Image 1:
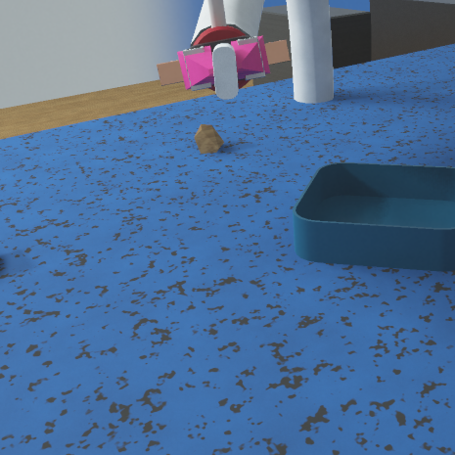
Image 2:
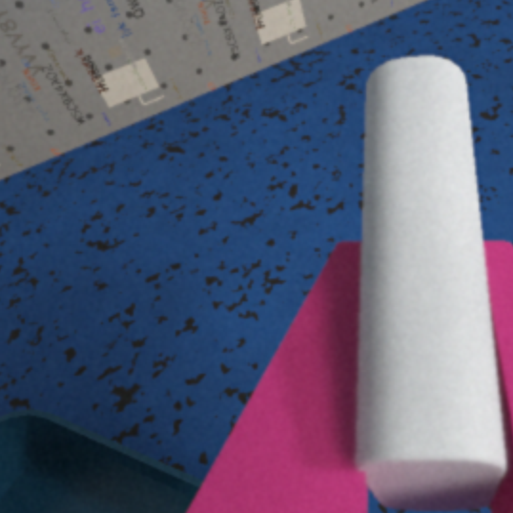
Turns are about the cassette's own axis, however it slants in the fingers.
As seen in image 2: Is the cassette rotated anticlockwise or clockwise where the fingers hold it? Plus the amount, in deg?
Anticlockwise, 7°
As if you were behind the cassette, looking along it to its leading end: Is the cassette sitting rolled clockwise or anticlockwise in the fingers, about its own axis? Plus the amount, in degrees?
Anticlockwise, 7°
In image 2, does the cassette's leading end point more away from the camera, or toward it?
Away
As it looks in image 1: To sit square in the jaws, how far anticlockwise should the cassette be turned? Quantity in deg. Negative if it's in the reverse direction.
7
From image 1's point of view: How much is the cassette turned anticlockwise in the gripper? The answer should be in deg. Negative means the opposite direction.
-7
